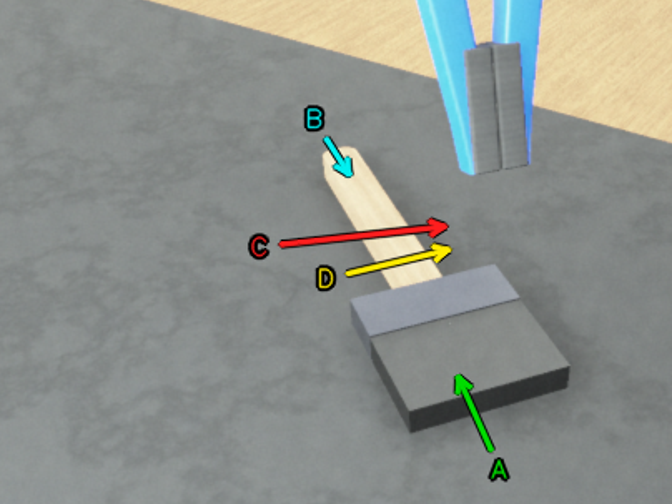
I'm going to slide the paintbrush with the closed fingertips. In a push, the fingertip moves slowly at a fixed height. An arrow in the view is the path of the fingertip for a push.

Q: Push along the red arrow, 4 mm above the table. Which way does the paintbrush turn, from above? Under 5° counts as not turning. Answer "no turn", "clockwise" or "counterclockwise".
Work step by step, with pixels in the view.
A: The push goes from (281, 244) to (444, 226).
In the view, it goes mostly right.
The center of mass is at (424, 294).
The push's line passes above the center of mass.
Pushing right, above the center of mass, turns it clockwise.
Answer: clockwise
